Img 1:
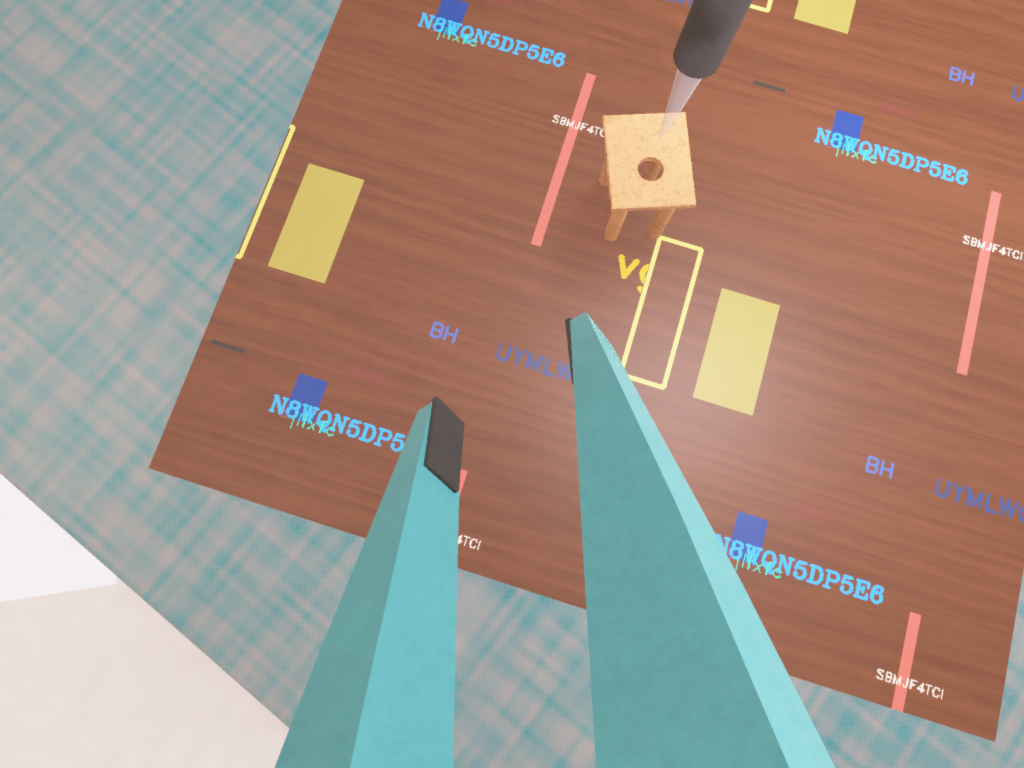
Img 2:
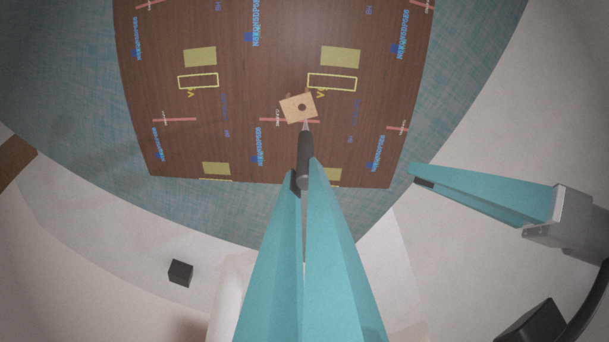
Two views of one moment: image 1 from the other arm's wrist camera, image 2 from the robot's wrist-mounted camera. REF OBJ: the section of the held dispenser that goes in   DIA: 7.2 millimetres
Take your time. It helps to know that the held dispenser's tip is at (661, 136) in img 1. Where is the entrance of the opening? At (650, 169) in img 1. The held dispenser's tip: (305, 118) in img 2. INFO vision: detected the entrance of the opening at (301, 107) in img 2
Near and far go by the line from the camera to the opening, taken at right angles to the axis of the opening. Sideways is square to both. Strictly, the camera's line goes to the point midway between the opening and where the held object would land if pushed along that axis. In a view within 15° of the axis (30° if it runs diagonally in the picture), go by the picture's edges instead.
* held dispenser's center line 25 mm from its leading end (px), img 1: (684, 83)
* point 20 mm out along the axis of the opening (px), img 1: (665, 135)
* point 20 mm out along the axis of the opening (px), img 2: (301, 115)
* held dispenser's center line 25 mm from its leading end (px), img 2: (305, 130)
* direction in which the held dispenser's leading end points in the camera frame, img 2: [0.00, -0.59, 0.81]
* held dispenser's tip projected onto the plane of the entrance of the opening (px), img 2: (305, 108)
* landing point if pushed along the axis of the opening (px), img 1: (643, 178)

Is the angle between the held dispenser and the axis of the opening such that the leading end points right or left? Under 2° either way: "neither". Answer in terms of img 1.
neither

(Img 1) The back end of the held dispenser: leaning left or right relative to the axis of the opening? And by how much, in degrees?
1° right

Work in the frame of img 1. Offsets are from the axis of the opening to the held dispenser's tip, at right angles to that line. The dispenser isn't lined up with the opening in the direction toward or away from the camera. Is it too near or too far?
Too near

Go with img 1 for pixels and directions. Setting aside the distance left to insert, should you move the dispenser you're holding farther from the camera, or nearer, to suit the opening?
Farther
